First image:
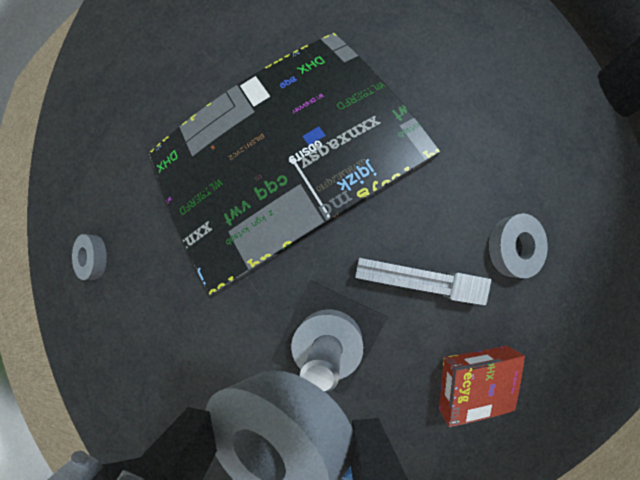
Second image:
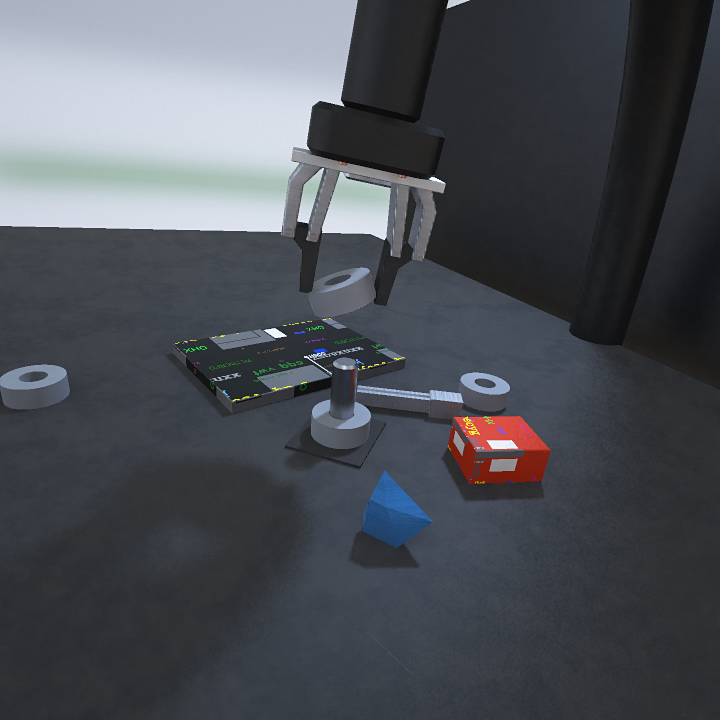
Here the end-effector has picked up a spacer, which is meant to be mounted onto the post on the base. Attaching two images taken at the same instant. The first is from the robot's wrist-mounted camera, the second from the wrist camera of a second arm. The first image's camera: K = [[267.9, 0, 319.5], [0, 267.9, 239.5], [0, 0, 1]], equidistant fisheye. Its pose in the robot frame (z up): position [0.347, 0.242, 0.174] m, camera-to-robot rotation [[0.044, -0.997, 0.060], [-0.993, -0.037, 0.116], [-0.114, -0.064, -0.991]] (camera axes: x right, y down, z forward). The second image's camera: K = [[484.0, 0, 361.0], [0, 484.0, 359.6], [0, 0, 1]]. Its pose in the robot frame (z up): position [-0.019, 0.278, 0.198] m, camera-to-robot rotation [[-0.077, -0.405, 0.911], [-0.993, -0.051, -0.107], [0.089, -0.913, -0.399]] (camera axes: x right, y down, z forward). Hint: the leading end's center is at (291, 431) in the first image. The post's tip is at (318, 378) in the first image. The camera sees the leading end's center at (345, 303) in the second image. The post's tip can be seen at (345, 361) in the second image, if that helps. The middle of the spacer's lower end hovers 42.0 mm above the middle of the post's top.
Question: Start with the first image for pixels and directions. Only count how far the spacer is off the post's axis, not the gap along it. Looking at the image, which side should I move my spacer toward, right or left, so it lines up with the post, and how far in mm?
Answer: Right, 4 mm

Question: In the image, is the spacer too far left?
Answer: Yes

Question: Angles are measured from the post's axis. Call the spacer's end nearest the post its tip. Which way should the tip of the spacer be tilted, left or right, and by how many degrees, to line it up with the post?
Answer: Left, 21 degrees
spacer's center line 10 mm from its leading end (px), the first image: (272, 446)
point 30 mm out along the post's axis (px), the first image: (308, 413)
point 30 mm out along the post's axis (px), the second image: (349, 321)
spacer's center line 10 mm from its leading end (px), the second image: (340, 289)
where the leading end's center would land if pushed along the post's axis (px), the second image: (340, 361)
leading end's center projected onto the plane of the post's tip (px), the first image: (310, 378)

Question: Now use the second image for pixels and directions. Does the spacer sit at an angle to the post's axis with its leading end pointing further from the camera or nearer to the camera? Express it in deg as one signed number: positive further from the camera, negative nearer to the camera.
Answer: 1
